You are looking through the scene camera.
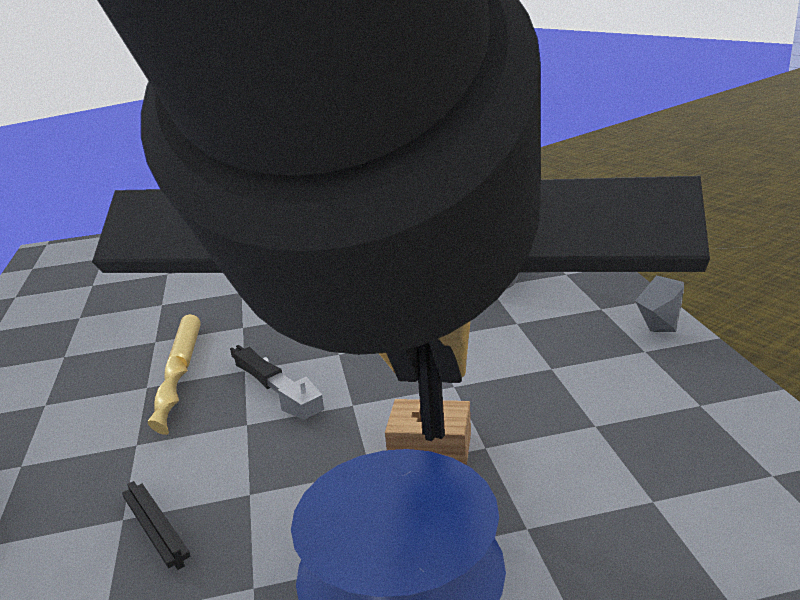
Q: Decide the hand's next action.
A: Tilt the gripped insert's top 2° to the near side, pivoting on its tip. Turn it 19° counterclockwise, as seen from its top. Move the gripped insert 3.1 mm left and 20.3 mm to the far side. Then guide it straight in.
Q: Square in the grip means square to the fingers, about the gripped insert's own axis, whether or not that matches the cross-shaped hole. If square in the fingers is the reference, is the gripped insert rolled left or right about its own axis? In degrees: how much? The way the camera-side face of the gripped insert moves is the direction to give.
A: Left, 19°
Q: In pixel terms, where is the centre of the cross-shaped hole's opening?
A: x=422, y=415
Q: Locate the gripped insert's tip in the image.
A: x=433, y=435
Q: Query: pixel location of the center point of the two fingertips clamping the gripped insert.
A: x=430, y=369
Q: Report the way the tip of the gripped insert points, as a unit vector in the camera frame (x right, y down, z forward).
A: [0.08, 0.91, 0.40]
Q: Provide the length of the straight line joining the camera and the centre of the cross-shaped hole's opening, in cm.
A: 26.3 cm
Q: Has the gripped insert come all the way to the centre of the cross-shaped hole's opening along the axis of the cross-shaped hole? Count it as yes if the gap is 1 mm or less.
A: No
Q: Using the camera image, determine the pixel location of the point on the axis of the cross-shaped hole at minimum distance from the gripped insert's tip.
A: x=421, y=400
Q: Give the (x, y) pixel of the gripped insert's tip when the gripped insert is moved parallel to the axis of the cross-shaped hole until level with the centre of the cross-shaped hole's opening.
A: x=434, y=451
